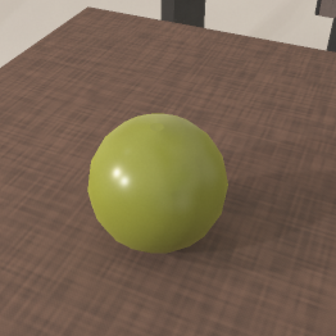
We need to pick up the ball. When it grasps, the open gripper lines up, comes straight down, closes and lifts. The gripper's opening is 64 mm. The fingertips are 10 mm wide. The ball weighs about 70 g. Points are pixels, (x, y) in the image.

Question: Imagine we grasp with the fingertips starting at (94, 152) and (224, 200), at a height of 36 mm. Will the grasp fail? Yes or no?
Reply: No
